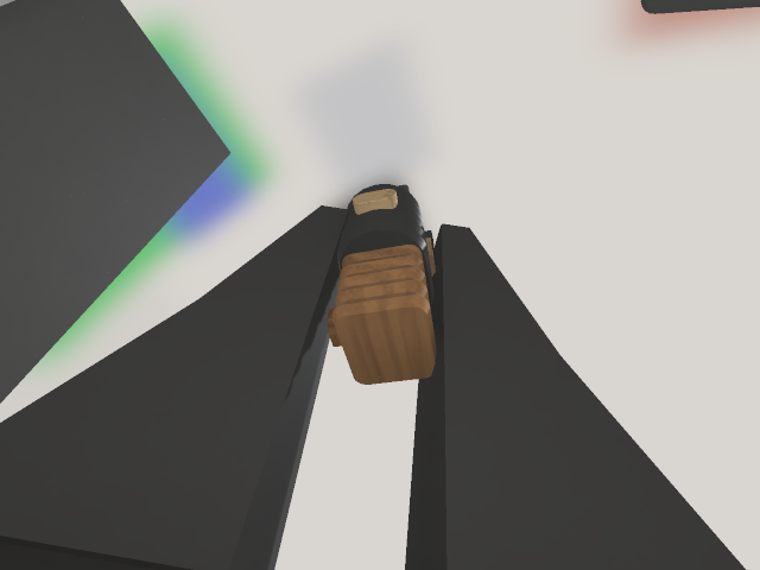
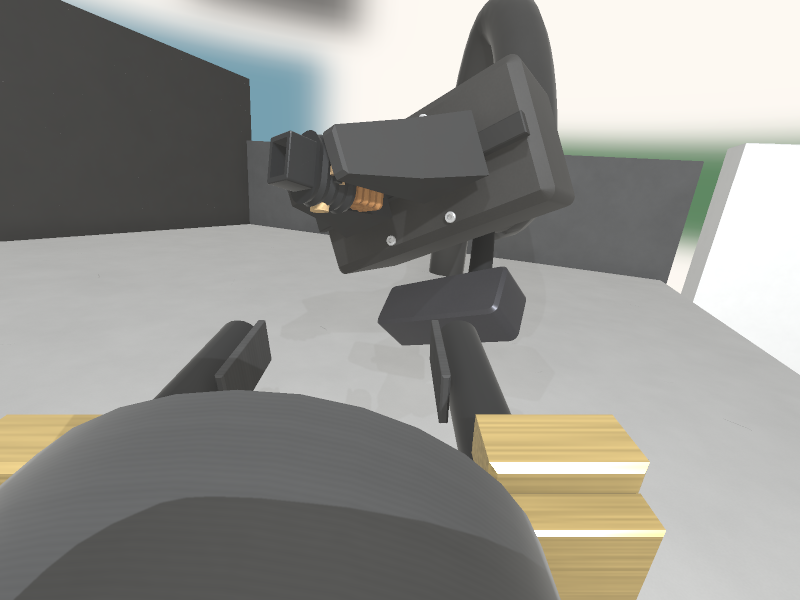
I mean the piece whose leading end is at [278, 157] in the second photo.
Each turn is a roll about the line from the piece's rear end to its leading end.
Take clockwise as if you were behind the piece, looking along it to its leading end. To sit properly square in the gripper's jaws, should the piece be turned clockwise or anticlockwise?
clockwise

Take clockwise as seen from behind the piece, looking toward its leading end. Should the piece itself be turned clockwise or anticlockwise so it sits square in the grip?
clockwise
